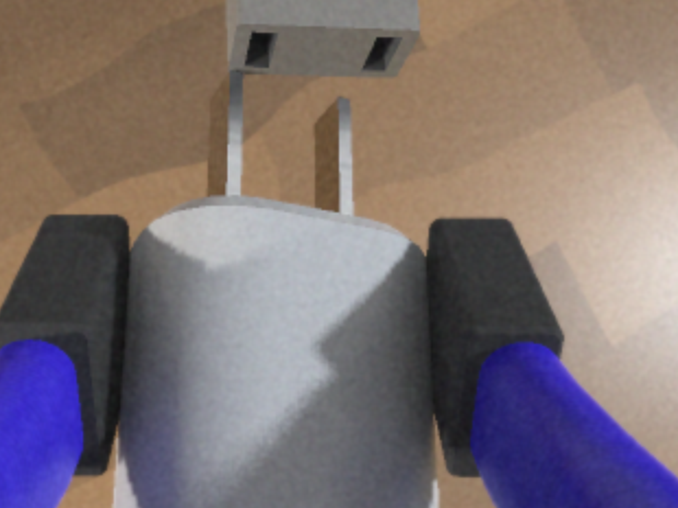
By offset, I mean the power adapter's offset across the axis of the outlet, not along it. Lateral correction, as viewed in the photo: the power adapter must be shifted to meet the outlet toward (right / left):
Right

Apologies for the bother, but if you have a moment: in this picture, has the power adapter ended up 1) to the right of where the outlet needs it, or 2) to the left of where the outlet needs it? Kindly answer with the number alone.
2

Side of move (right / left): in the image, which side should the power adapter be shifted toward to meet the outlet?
Right

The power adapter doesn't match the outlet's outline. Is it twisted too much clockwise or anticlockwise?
clockwise

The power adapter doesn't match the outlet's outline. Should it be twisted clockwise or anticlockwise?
anticlockwise

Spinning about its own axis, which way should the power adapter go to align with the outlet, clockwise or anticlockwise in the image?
It should go anticlockwise.

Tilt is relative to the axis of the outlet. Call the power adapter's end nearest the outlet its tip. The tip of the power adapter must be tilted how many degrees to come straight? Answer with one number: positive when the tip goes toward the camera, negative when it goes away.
+7°

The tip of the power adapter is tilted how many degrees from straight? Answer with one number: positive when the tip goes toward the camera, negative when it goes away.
-7°

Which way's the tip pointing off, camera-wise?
Away from the camera.

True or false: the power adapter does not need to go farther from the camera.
True

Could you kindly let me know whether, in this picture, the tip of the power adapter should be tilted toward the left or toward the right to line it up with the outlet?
The tip should be tilted toward the left.

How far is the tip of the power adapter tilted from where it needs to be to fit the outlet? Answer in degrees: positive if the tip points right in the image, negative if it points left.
+2°

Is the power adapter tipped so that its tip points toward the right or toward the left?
Its tip points toward the right.

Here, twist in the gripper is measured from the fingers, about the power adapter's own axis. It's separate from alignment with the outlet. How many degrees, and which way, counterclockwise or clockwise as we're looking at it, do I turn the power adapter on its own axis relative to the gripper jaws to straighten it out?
23 degrees counterclockwise

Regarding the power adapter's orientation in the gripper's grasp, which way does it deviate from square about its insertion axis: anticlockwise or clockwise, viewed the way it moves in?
Clockwise

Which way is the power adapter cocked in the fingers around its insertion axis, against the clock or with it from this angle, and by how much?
With the clock, 23°
